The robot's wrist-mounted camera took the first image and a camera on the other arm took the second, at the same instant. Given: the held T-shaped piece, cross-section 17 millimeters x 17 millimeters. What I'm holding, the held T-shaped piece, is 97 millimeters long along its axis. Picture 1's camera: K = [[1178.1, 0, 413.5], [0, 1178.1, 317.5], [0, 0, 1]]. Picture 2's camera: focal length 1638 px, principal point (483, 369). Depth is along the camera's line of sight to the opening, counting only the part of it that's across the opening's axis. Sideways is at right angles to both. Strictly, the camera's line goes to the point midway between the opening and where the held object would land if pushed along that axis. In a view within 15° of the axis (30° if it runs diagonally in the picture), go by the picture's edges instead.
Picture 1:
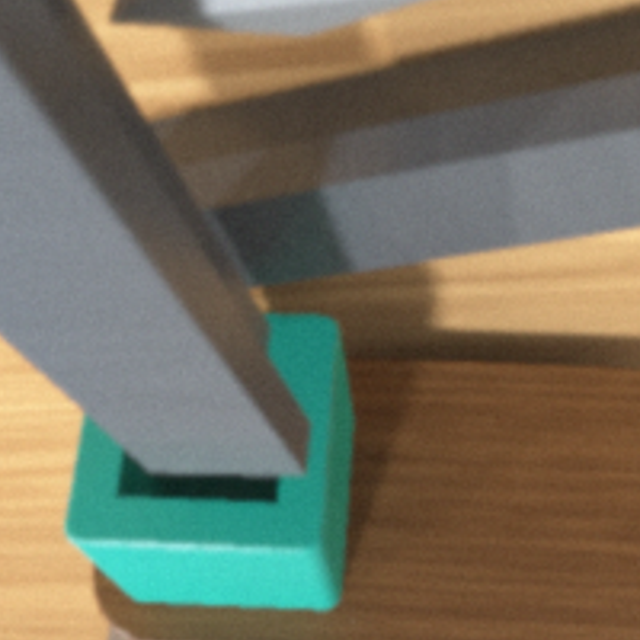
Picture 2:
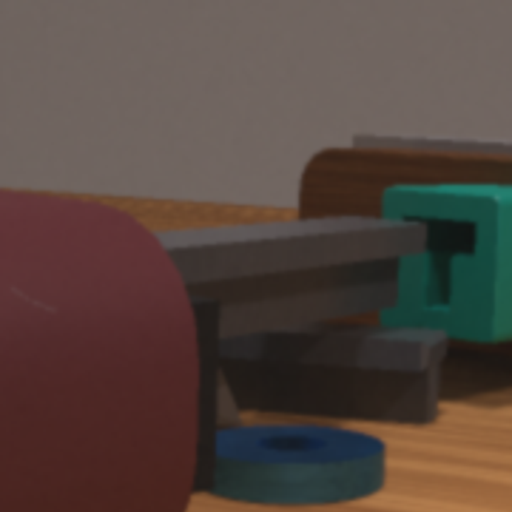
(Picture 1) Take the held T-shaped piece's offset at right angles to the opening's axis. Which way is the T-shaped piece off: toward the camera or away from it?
Toward the camera, 2.9 mm.

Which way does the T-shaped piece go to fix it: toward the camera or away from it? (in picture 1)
Away from the camera, 2.9 mm.

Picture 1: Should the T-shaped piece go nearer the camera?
No

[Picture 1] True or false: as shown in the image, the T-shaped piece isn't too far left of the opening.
True

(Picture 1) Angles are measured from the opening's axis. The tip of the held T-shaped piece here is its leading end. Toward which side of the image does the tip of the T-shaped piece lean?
Right

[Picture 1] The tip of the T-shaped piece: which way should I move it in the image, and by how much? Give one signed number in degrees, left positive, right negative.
7°

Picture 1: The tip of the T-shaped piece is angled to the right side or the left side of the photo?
It is angled to the right side.

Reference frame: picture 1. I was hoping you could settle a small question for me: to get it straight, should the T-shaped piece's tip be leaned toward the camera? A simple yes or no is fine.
No

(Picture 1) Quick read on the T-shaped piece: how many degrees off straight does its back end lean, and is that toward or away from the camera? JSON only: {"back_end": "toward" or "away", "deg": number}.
{"back_end": "away", "deg": 4}

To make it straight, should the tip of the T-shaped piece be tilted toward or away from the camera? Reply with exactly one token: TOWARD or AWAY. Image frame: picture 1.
AWAY
